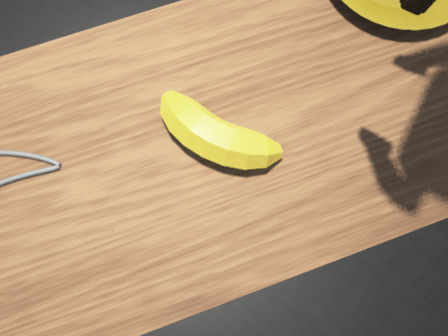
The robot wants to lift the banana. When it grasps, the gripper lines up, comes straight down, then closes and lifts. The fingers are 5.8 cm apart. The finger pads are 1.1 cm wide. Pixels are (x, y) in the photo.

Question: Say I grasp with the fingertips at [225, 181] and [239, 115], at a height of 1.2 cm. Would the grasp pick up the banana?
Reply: Yes
